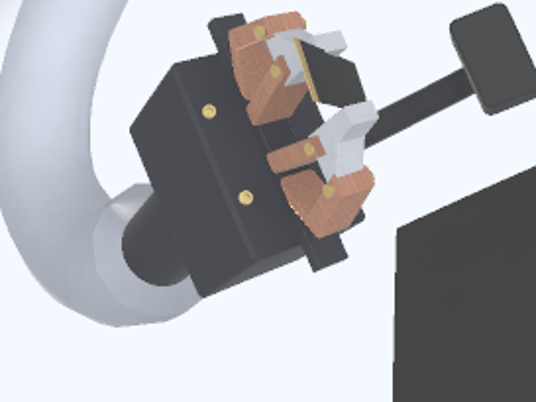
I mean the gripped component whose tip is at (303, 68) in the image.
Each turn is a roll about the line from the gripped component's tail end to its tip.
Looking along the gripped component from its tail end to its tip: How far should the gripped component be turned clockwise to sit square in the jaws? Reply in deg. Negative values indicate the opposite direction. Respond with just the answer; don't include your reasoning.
5.6
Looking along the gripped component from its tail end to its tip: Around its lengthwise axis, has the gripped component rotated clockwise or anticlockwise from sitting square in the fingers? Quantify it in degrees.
5.6° anticlockwise
